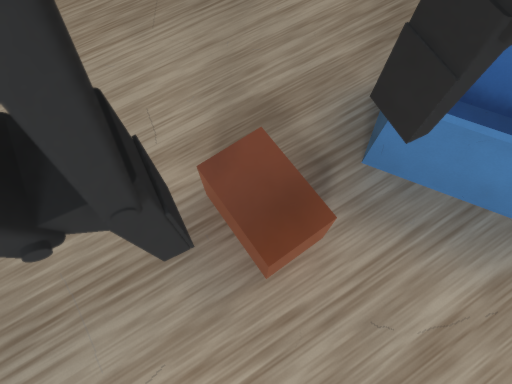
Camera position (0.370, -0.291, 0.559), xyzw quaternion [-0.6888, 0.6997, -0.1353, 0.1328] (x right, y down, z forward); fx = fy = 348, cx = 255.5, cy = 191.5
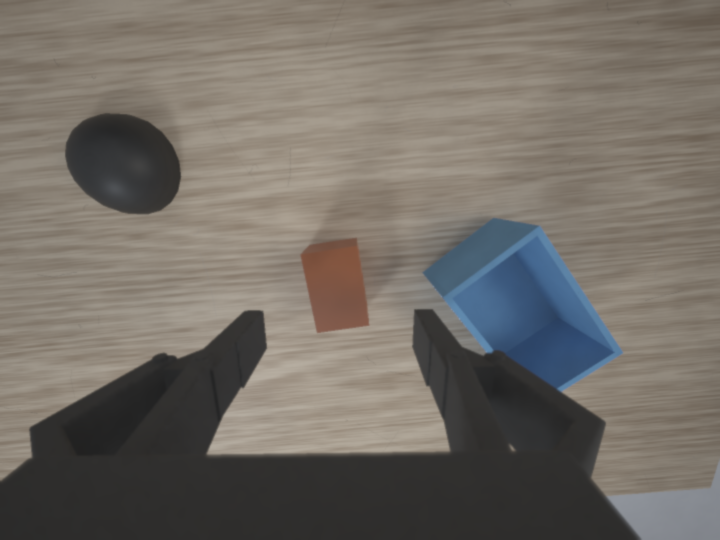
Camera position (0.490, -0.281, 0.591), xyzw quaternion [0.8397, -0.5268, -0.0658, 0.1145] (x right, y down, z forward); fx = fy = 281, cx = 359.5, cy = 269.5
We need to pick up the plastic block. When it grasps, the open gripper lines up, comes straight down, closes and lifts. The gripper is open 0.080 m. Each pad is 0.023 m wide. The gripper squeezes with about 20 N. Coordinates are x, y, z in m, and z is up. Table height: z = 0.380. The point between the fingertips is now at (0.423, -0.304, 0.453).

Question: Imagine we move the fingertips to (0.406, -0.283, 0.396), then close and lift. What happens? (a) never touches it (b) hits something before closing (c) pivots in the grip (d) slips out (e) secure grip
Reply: b

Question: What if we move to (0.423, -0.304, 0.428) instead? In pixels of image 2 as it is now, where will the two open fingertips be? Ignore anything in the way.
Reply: (277, 311) and (405, 310)

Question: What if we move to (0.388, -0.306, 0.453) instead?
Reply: (247, 381) and (387, 379)

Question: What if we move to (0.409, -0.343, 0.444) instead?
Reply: (323, 367) and (456, 366)

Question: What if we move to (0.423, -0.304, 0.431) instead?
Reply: (276, 312) and (406, 312)

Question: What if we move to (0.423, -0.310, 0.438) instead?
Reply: (283, 322) and (417, 321)

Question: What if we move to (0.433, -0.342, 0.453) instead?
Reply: (338, 341) and (483, 340)

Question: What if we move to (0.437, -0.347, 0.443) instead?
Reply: (350, 330) and (486, 329)
